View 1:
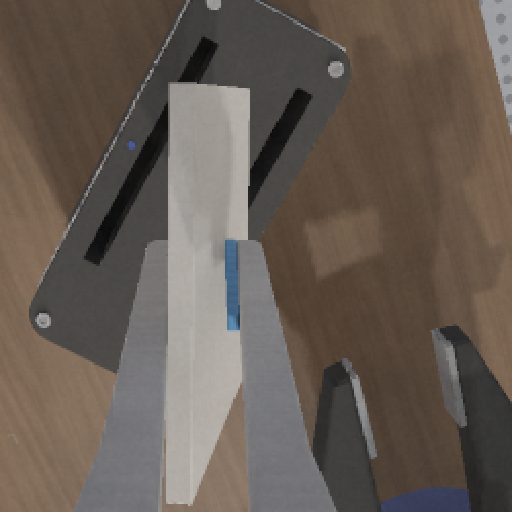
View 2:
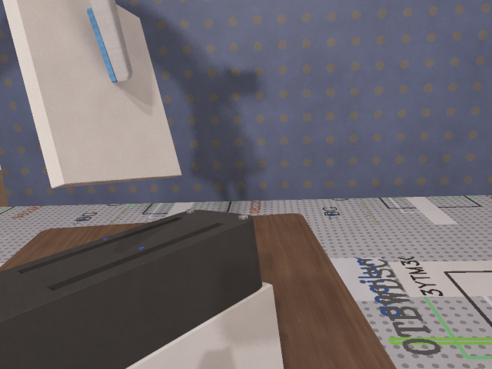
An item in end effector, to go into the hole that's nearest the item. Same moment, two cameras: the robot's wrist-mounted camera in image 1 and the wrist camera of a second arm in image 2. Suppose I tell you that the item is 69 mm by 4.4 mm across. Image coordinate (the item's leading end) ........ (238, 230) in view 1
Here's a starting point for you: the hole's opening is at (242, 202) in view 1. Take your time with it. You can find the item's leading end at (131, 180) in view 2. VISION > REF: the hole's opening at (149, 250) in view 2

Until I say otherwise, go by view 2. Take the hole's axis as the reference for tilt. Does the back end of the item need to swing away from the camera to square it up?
No
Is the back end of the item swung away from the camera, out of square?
Yes
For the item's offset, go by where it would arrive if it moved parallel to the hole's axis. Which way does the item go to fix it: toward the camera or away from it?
Toward the camera, 1.1 mm.
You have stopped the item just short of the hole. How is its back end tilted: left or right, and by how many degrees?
Left, 4°
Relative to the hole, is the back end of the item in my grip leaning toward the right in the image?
No
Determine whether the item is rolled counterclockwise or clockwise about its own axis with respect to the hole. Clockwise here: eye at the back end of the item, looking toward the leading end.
Counterclockwise
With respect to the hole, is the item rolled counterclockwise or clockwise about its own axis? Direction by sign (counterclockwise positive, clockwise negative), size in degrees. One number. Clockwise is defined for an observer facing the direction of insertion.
28
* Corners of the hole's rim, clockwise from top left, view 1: (296, 86), (313, 95), (189, 312), (173, 304)
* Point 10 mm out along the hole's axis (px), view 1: (243, 212)
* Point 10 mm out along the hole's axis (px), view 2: (144, 223)
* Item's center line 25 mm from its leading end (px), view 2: (113, 111)
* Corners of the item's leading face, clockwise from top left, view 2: (51, 188), (64, 184), (181, 175), (172, 177)
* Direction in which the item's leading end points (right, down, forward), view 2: [0.26, 0.96, -0.03]
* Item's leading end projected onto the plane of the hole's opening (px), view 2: (144, 250)
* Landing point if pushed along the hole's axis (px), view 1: (234, 202)
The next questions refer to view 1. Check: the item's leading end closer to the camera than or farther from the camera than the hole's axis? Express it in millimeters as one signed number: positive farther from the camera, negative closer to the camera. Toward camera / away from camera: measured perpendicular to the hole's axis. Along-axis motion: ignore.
-0.3
